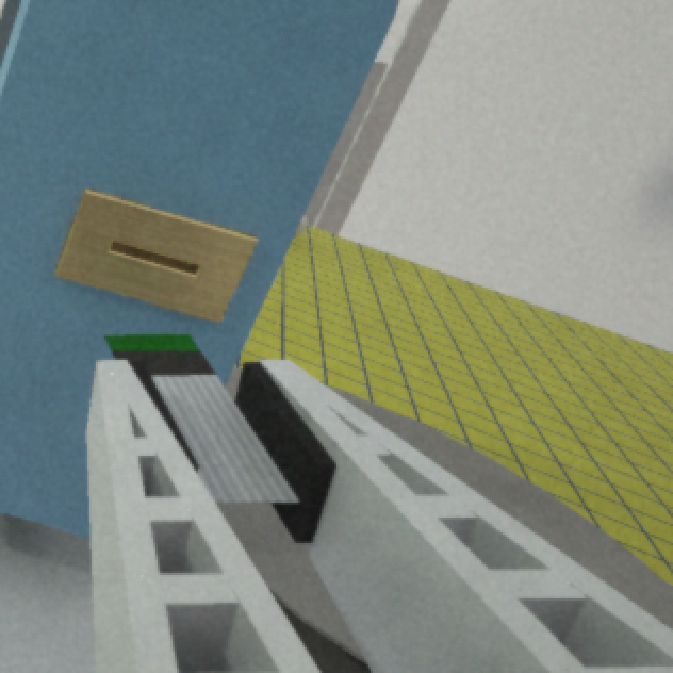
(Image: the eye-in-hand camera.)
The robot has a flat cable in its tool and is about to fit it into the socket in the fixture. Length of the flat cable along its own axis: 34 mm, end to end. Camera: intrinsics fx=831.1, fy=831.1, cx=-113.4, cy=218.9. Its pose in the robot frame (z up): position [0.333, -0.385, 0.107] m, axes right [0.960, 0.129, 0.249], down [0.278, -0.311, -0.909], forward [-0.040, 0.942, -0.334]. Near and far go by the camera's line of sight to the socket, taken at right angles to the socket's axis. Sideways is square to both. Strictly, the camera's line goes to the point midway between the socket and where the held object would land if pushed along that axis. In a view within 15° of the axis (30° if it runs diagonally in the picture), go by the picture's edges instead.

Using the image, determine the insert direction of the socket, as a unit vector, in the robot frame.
[0.00, 1.00, 0.00]
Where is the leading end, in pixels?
[147, 336]
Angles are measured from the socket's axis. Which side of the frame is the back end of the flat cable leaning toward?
Right
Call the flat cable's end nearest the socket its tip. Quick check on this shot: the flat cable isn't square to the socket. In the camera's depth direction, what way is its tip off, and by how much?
Toward the camera, 10.0°
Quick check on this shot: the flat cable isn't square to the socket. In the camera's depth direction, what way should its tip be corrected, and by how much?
Away from the camera, 10.0°
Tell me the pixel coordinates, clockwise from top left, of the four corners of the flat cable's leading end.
[105, 334], [189, 334], [188, 337], [105, 337]
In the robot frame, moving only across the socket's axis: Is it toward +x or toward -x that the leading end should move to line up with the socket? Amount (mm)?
0 mm
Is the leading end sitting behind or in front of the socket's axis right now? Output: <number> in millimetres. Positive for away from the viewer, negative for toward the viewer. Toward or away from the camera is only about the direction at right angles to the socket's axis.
+6
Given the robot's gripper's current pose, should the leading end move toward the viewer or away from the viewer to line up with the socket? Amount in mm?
toward, 6 mm
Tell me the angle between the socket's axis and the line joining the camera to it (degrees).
22.9 degrees
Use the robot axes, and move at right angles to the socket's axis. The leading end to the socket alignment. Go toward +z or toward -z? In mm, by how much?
+z, 8 mm
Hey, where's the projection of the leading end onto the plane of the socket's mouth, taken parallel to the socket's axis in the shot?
[136, 306]
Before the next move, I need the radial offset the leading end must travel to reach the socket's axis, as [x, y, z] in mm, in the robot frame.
[-0.1, 0.0, 8.4]
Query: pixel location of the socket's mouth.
[154, 258]
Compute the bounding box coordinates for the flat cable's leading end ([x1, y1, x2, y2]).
[105, 334, 189, 337]
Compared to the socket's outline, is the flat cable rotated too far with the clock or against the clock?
against
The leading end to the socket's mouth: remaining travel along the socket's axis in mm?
11 mm
